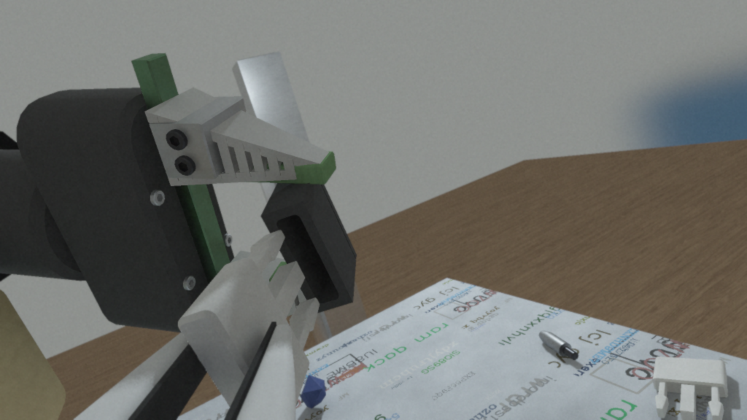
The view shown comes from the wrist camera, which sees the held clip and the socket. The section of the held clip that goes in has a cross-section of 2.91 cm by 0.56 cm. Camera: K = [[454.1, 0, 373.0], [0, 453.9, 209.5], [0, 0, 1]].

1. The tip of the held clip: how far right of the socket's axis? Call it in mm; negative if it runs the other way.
-3.8

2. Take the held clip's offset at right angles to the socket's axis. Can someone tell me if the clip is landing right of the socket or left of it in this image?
It's landing left of it.

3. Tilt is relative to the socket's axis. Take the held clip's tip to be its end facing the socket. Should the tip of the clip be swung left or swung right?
It should be swung left.

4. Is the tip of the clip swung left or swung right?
It's swung right.

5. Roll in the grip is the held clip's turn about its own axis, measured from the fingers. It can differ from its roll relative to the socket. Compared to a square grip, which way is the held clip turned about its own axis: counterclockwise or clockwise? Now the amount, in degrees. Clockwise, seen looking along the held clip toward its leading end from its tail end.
Counterclockwise, 22.6°

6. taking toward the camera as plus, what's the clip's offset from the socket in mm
-3.6 mm

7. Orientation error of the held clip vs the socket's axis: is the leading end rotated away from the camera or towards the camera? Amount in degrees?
Away, 3.4°

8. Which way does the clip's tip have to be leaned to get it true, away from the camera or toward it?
Toward
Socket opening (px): [309, 261]
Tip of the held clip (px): [292, 271]
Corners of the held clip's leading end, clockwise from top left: [263, 235], [280, 229], [320, 305], [303, 310]
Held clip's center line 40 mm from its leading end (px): [242, 365]
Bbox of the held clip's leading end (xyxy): [263, 229, 320, 310]
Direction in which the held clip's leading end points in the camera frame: [0.09, -0.36, 0.93]
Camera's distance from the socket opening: 13.4 cm
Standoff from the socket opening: 1.7 mm
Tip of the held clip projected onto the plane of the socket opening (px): [293, 268]
